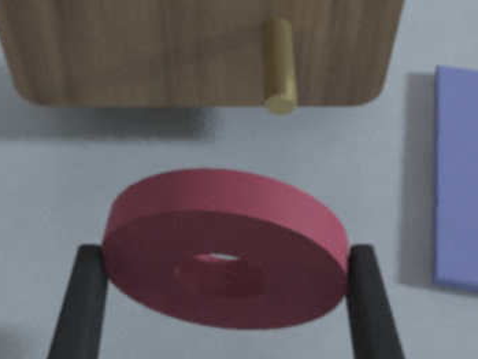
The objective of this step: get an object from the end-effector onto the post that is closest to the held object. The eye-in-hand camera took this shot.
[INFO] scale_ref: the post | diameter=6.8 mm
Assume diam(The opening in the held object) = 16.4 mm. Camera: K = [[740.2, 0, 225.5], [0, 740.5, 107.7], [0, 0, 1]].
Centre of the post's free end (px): [280, 107]
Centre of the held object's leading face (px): [227, 237]
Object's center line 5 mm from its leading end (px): [223, 261]
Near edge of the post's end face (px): [281, 98]
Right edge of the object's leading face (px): [347, 247]
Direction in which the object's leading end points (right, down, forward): [0.12, -0.76, 0.63]
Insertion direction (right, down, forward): [0.00, -0.76, 0.64]
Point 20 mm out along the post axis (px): [285, 187]
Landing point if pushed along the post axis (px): [227, 112]

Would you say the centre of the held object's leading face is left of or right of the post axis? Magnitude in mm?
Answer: Left, 11 mm

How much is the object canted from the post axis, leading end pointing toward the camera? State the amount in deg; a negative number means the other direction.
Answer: 0

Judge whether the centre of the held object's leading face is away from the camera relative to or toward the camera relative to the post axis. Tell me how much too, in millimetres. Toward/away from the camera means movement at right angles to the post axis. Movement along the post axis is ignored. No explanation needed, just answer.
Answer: Away, 1 mm

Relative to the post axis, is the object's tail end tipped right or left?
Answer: Left

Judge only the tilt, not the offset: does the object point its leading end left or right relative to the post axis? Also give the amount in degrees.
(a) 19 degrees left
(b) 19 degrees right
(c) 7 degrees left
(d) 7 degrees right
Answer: d
